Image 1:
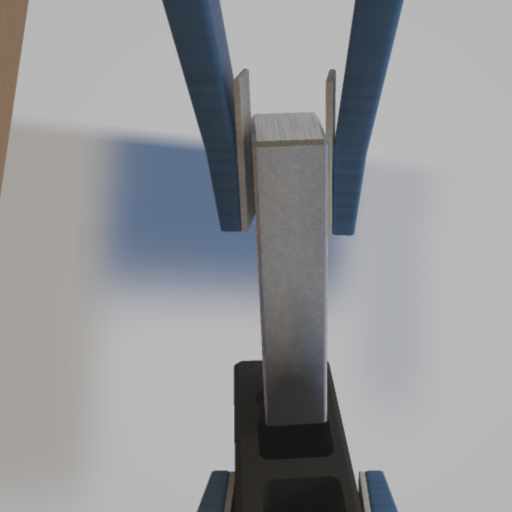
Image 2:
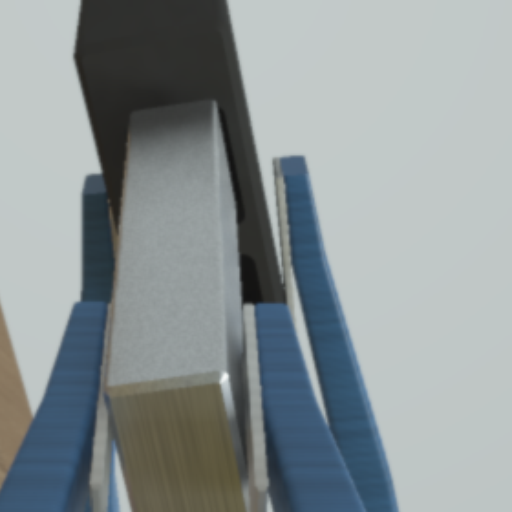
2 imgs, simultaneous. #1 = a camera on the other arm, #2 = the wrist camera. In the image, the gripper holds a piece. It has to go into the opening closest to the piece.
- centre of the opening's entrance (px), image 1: (293, 421)
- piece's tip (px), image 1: (293, 397)
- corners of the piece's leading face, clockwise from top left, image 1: (266, 375), (314, 372), (323, 422), (269, 426)
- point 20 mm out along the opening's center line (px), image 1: (294, 354)
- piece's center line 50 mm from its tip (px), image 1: (289, 210)
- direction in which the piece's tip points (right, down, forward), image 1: [0.02, 0.89, 0.46]
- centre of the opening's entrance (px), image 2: (185, 173)
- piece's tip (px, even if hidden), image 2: (183, 158)
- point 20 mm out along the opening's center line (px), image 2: (189, 240)
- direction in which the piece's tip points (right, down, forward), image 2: [0.01, -0.34, 0.94]
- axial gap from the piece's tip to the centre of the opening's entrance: 3 mm
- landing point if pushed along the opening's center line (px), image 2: (182, 148)
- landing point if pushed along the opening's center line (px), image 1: (293, 408)
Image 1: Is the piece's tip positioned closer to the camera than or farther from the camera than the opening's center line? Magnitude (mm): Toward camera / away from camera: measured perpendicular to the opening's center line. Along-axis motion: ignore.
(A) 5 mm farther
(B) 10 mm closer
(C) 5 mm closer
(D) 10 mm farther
A
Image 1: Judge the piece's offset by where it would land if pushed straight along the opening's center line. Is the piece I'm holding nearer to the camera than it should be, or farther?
It's farther than it should be.
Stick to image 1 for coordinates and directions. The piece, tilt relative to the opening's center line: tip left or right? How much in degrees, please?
right, 2°
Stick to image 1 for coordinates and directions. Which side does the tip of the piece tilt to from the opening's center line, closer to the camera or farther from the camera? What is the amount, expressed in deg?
closer, 1°
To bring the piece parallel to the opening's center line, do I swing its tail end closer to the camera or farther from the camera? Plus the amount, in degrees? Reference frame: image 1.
closer, 1°
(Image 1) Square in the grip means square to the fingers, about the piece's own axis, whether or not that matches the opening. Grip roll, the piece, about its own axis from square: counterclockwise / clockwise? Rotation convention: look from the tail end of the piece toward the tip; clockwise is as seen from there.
counterclockwise
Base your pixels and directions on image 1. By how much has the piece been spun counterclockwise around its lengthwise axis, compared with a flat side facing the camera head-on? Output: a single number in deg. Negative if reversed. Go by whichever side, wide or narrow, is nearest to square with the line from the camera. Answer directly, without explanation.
3
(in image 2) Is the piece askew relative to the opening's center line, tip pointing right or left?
right
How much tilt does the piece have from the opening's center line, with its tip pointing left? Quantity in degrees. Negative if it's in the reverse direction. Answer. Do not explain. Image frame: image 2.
-2
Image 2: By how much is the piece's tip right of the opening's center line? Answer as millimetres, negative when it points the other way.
0
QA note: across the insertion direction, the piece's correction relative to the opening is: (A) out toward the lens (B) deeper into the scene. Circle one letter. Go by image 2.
B
